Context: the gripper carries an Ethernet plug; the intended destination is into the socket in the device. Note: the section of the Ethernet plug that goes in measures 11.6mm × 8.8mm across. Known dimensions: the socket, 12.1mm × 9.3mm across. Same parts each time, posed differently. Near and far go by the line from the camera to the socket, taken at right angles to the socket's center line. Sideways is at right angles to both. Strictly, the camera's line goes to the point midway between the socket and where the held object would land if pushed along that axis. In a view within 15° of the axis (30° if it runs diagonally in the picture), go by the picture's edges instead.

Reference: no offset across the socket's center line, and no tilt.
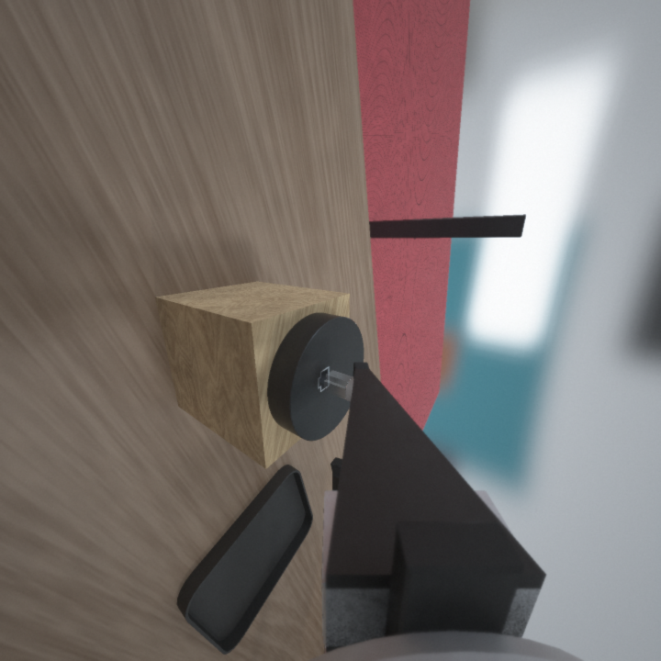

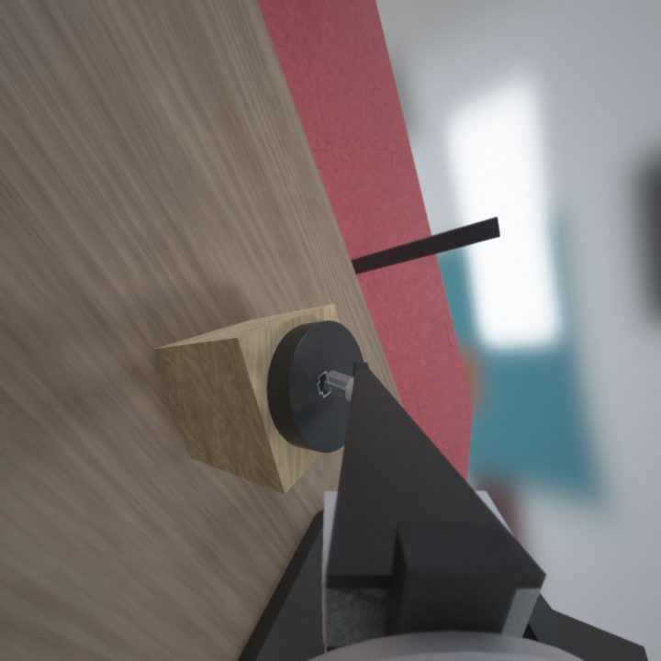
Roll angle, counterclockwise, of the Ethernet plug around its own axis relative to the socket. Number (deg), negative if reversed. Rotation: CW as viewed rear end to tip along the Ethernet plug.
5.8
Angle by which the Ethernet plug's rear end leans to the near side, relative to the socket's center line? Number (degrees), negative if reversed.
-5.2
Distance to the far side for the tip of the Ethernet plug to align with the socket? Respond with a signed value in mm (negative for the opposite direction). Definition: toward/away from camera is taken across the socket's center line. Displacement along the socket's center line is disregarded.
-1

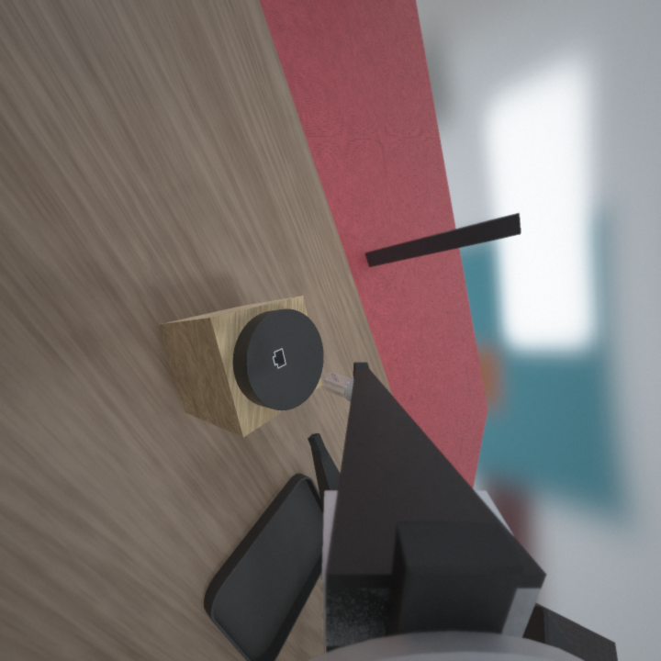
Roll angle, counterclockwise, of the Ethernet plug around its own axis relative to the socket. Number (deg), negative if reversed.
27.9
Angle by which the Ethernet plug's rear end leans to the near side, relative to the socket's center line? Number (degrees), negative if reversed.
-8.3
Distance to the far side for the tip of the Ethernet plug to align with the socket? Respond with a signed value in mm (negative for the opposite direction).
7

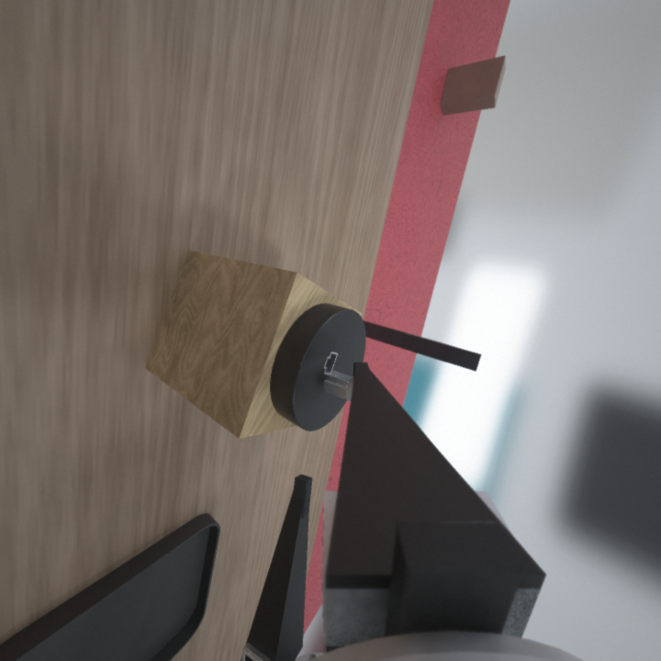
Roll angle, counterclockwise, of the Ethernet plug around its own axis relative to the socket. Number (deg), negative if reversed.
27.2
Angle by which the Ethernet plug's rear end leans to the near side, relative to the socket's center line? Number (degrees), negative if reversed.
3.6
